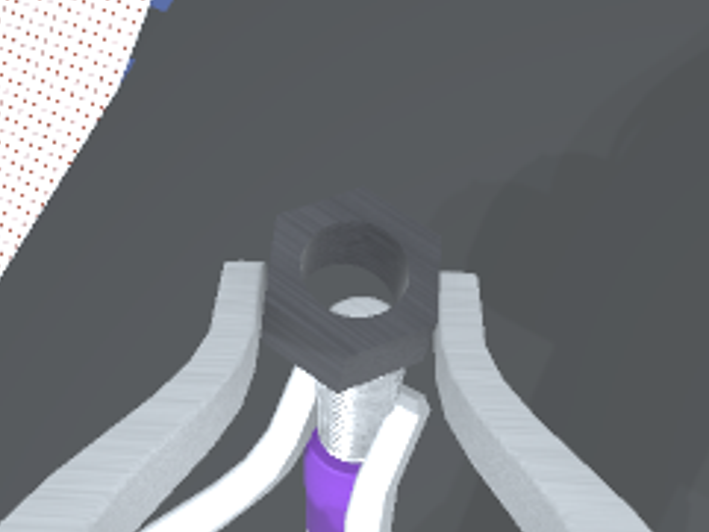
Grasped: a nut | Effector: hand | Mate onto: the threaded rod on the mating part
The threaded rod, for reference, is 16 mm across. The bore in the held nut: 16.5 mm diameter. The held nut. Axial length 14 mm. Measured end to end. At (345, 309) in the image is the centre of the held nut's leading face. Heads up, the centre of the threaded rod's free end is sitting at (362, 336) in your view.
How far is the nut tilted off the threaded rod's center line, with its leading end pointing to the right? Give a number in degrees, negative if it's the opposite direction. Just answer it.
-5
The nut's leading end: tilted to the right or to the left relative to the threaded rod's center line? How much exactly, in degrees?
left, 5°
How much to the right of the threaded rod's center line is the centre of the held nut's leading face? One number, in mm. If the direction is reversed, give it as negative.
-3
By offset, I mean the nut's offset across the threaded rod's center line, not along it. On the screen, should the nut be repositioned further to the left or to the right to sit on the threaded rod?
It should be repositioned further to the right.
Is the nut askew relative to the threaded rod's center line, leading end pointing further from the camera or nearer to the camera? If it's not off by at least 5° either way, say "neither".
neither
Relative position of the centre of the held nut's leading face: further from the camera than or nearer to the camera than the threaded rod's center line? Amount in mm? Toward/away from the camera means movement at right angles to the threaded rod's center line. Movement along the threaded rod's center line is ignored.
0 mm
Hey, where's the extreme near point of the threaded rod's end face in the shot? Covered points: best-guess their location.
(360, 377)
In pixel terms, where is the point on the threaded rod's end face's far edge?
(364, 297)
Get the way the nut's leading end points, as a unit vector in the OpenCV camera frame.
[-0.10, 0.55, 0.83]
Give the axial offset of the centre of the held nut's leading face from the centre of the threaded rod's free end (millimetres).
9 mm
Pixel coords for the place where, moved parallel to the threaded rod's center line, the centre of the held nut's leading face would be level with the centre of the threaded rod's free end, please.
(344, 333)
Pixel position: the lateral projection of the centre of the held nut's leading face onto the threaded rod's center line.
(364, 312)
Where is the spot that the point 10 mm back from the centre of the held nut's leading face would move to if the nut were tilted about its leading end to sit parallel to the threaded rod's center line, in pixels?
(346, 280)
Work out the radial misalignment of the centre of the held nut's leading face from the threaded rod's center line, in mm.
3 mm
